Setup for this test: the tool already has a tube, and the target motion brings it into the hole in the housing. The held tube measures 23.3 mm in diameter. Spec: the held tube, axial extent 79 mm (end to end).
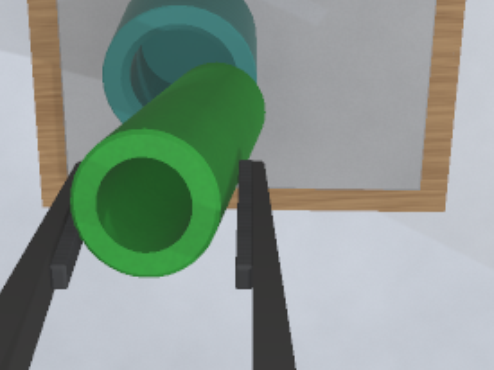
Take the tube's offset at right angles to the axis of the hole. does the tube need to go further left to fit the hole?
yes

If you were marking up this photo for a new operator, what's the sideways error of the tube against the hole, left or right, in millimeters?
Right, 10 mm

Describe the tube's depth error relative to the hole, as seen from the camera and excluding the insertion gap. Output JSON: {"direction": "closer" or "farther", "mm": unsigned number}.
{"direction": "farther", "mm": 3}

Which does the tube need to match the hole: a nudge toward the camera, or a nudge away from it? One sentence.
It needs a nudge toward the camera.

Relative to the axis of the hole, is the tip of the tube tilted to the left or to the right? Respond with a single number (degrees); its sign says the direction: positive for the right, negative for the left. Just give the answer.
8

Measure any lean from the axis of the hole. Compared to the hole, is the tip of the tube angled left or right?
Right.

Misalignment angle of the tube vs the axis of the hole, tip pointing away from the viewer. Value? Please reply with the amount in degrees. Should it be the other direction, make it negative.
12

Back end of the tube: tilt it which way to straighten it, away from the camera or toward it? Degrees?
Away from the camera, 12°

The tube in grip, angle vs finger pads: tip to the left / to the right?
right

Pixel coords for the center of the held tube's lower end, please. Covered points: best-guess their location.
[216, 110]

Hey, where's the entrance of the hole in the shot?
[179, 79]

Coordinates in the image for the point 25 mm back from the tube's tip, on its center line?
[200, 132]

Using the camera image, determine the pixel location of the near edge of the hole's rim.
[186, 32]

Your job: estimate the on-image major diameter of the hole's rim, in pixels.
101

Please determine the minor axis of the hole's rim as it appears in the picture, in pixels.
93

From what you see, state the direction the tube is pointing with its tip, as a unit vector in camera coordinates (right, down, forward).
[0.10, -0.11, 0.99]

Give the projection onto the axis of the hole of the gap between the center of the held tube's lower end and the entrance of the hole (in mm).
8

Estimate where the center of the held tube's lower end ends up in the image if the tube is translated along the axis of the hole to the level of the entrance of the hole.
[218, 97]
